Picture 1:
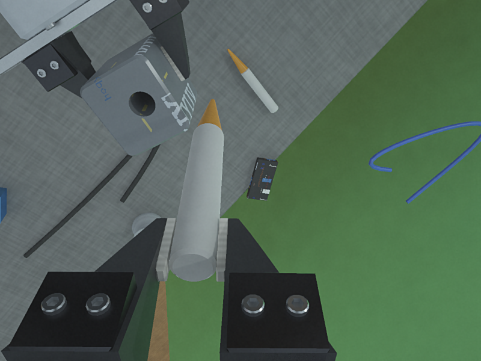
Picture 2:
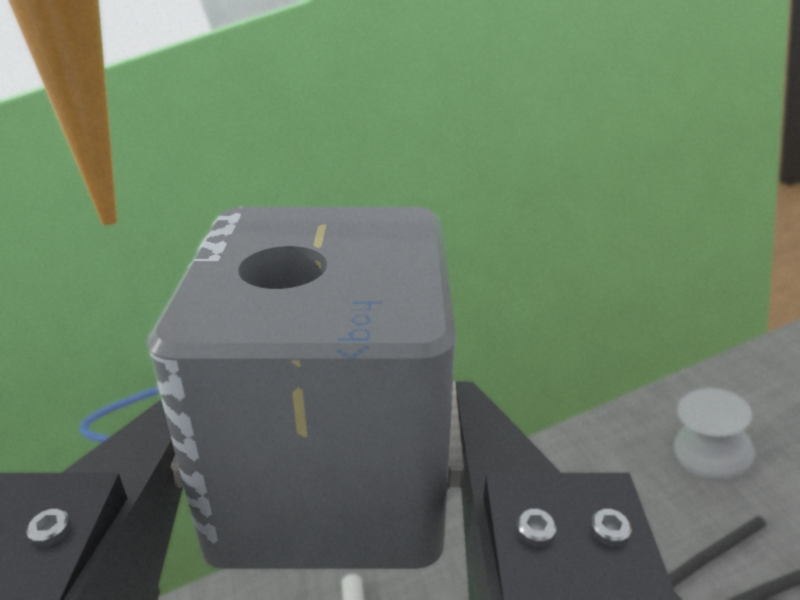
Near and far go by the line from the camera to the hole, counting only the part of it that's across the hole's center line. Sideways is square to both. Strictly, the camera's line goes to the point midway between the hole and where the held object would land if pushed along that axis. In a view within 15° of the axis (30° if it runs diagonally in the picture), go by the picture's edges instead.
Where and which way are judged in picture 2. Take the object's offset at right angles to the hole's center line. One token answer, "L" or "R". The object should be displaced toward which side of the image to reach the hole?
R

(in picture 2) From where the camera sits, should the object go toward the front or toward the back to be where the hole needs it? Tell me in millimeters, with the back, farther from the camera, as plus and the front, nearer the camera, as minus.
-23 mm
